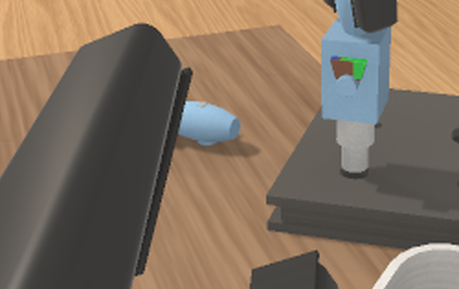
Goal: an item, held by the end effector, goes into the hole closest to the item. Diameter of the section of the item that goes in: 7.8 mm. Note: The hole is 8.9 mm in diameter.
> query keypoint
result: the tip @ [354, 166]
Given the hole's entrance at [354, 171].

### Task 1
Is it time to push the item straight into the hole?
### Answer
Yes. It's lined up and straight, so slide it straight in.

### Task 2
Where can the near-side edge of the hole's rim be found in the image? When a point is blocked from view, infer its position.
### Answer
[354, 178]

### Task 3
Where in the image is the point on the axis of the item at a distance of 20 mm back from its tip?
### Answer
[356, 104]

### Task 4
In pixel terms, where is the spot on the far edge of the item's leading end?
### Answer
[355, 160]

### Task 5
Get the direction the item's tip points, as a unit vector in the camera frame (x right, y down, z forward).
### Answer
[-0.02, 0.86, 0.51]

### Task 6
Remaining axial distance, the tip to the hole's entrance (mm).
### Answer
2 mm

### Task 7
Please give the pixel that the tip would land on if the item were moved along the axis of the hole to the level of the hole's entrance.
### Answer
[354, 171]

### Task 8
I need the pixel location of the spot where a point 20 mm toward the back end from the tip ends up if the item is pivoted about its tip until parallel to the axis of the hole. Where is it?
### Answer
[356, 104]

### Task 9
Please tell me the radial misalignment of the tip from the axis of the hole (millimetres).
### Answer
0
